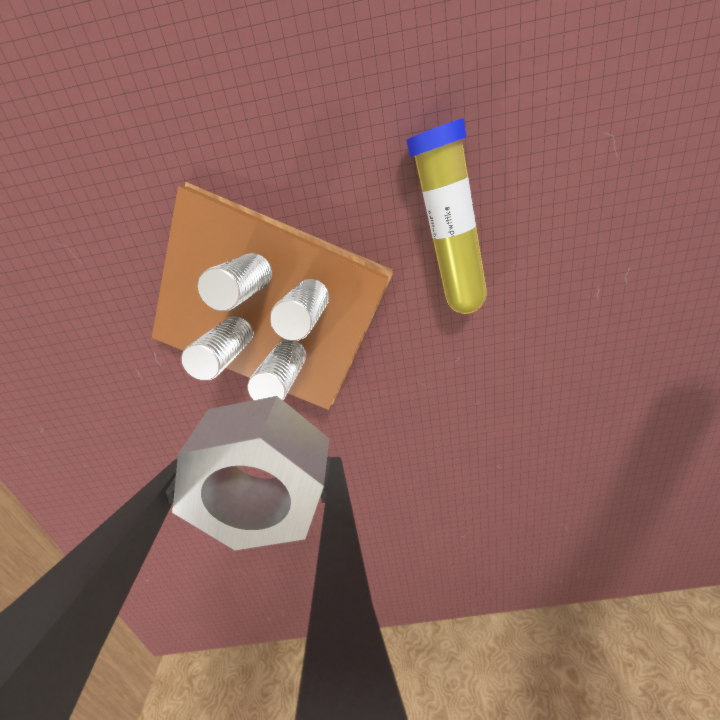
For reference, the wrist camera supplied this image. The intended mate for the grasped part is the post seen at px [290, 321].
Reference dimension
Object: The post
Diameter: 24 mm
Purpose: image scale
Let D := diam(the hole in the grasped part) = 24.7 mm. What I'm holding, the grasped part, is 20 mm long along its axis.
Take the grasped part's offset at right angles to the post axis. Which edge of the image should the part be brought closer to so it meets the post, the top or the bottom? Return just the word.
top
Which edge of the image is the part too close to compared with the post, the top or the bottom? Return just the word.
bottom
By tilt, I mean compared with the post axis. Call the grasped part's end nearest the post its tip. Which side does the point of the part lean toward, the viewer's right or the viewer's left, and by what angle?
The viewer's left, 5°
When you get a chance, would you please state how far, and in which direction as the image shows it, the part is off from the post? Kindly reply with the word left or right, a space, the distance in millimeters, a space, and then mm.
right 14.5 mm
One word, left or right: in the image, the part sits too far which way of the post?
right
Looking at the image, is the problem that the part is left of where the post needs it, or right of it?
It's right of it.
